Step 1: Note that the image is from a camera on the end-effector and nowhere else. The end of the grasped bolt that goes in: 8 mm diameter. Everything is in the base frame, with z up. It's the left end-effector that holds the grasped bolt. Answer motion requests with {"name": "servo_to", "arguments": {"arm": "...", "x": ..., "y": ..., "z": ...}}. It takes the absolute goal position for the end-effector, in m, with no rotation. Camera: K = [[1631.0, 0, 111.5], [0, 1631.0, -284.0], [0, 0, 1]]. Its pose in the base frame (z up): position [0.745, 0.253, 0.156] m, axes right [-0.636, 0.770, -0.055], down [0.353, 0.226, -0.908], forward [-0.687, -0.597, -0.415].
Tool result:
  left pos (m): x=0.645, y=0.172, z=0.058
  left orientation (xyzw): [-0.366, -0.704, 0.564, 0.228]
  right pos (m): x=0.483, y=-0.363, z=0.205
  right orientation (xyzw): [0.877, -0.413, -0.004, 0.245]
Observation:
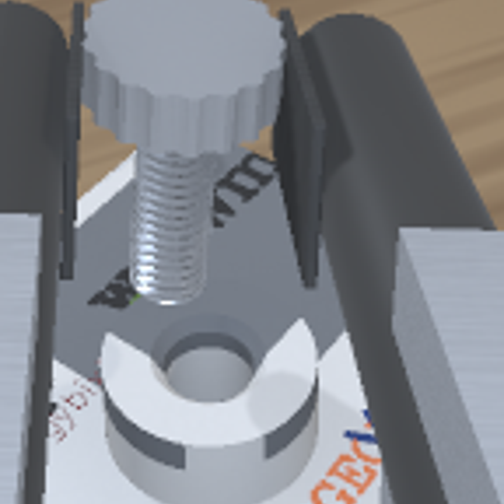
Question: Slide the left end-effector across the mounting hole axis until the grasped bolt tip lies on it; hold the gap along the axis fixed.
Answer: {"name": "servo_to", "arguments": {"arm": "left", "x": 0.646, "y": 0.177, "z": 0.058}}
